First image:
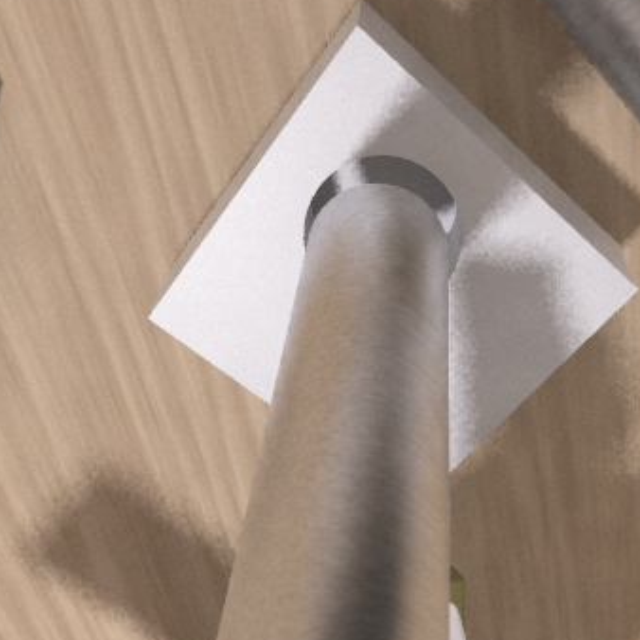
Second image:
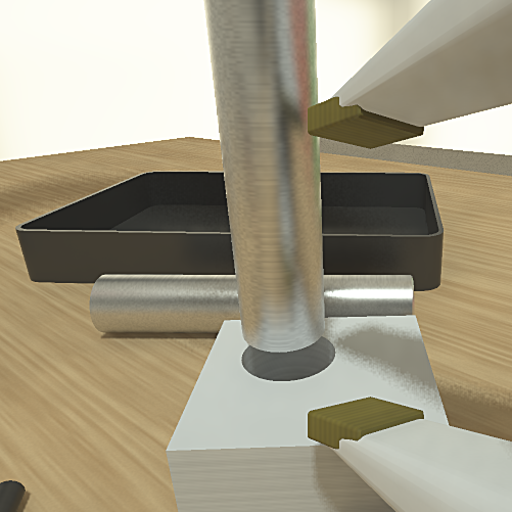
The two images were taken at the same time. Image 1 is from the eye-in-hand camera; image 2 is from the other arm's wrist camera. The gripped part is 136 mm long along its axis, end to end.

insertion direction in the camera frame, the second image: [0.01, 0.92, 0.39]
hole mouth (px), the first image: (382, 239)
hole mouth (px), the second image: (289, 354)
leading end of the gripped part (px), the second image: (284, 328)
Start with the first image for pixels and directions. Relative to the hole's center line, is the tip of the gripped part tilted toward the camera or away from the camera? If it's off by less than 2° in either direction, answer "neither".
toward
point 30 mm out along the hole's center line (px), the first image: (380, 305)
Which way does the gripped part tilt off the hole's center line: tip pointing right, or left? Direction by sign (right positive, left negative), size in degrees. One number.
+2
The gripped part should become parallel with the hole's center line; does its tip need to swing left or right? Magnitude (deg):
left, 2°
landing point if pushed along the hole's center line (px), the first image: (378, 236)
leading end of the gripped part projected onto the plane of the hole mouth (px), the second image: (286, 354)
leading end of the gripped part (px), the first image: (377, 255)
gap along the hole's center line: 9.5 mm
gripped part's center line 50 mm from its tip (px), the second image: (272, 172)
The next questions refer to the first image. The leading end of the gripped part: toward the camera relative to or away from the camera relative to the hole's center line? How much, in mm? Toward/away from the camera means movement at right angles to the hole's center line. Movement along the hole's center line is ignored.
toward, 0.5 mm
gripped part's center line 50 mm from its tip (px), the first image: (361, 403)
